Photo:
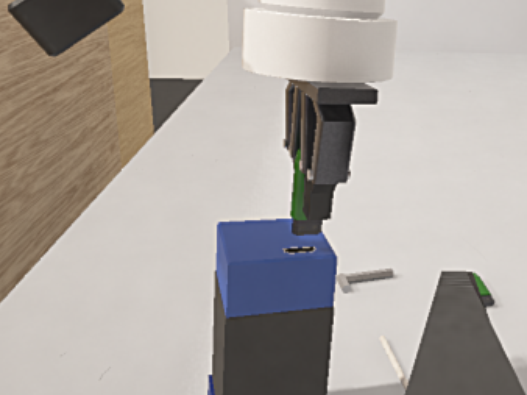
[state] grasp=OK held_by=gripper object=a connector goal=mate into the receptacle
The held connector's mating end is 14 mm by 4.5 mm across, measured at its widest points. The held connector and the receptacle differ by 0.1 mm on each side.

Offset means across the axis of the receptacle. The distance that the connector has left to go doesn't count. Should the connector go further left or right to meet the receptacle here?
left
